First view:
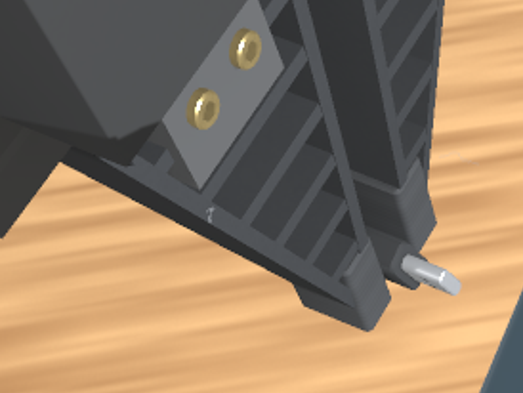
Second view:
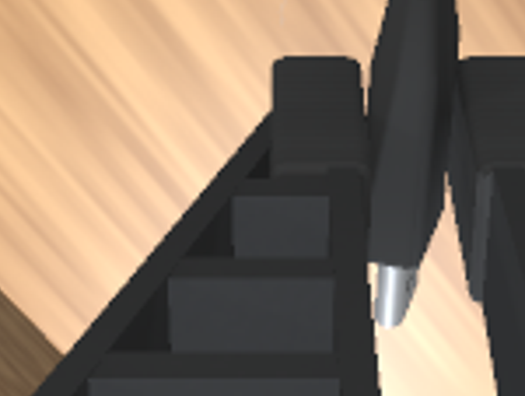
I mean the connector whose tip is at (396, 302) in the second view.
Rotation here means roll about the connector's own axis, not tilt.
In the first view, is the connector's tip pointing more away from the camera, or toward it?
toward
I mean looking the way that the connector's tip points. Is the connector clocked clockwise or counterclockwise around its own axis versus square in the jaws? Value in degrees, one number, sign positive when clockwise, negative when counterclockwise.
17
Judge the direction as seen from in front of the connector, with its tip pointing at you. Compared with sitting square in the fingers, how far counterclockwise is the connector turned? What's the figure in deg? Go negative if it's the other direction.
17
